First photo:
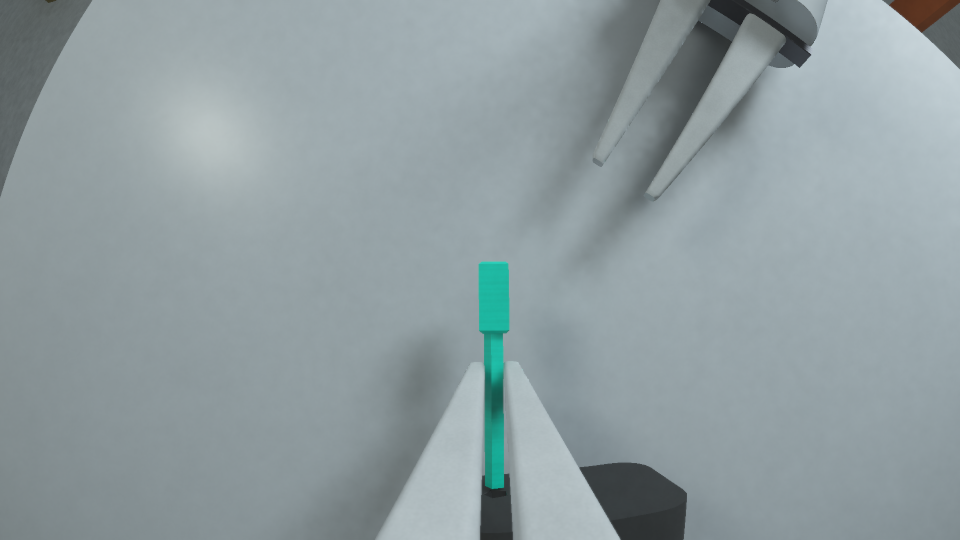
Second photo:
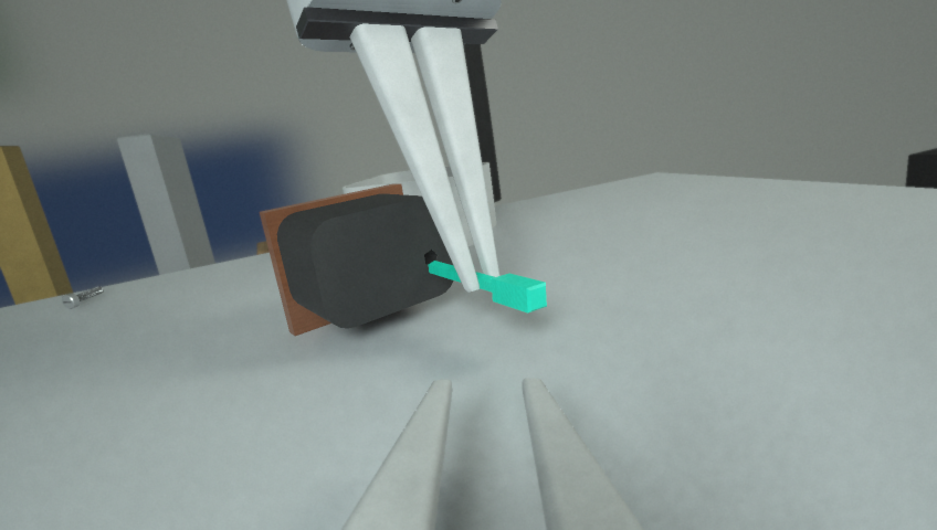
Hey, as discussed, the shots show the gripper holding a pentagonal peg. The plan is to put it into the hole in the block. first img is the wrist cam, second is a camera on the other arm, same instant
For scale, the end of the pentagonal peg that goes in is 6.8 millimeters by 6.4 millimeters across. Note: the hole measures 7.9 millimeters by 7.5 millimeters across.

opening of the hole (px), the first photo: (496, 493)
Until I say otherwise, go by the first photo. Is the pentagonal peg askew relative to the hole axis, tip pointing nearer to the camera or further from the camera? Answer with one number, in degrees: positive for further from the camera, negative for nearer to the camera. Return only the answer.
0
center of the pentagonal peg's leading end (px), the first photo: (495, 485)
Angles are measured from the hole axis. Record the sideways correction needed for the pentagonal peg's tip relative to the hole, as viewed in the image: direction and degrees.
Right, 2°
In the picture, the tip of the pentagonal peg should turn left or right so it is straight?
right
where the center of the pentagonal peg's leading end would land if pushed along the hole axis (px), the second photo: (432, 267)
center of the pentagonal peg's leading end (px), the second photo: (433, 267)
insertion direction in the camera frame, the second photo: [-0.60, -0.14, 0.79]
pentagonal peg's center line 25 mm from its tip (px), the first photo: (495, 416)
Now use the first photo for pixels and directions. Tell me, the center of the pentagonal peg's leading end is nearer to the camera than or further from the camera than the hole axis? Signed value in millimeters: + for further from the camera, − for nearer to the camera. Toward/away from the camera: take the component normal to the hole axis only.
5
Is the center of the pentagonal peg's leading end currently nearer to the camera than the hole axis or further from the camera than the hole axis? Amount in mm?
5 mm further
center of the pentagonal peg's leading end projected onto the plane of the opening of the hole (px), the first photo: (495, 488)
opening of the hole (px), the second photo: (430, 257)
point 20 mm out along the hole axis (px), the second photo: (453, 263)
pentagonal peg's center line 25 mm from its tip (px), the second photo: (461, 275)
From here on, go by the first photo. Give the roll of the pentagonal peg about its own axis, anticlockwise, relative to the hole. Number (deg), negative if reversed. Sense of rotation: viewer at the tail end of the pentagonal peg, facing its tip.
-3
